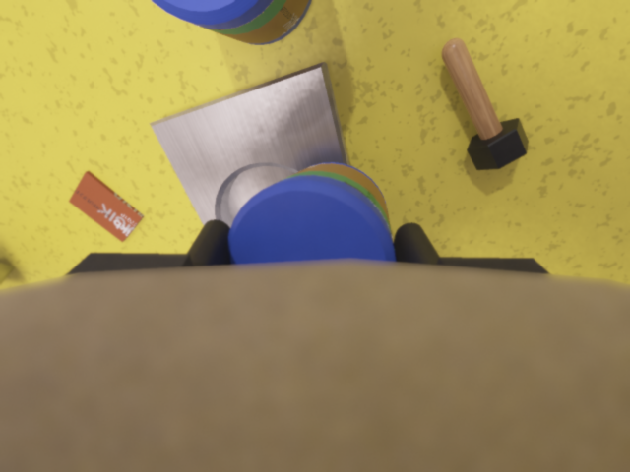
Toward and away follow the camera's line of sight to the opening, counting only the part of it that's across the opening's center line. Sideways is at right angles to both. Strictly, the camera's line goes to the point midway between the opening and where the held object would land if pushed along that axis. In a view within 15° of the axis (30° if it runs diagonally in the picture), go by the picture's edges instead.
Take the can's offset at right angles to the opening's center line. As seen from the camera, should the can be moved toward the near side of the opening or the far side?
far
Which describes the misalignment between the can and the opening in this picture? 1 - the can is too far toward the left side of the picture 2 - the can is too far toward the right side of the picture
2
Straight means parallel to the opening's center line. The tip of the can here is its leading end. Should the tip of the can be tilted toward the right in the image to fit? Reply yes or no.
no
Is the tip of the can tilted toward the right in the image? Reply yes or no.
yes
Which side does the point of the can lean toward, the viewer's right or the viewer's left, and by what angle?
The viewer's right, 7.6°
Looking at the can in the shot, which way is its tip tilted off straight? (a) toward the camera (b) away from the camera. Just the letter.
b
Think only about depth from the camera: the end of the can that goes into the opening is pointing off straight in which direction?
Away from the camera
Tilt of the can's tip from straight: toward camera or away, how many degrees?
Away, 6.5°
